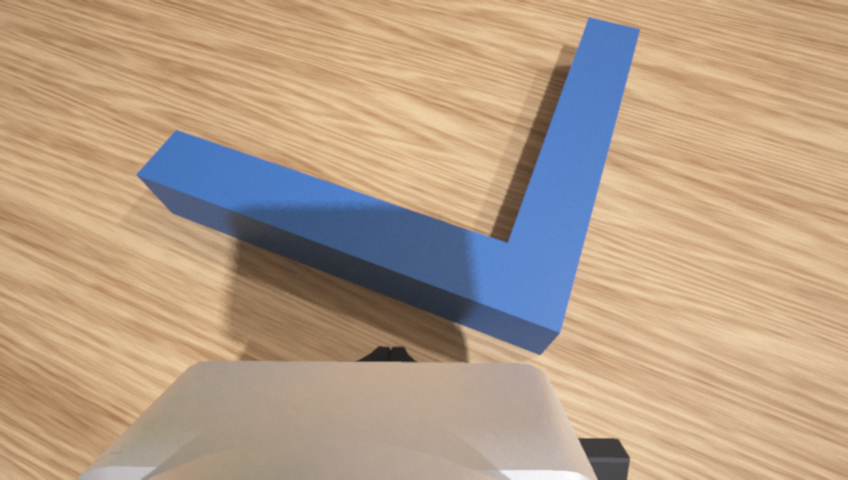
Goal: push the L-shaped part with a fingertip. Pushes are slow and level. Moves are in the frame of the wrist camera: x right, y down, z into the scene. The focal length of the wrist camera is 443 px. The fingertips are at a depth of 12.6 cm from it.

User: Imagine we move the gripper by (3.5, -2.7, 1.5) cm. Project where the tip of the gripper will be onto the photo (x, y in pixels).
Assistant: (506, 259)

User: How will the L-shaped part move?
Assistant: It slides, and turns counterclockwise by about 15° (seen from above).
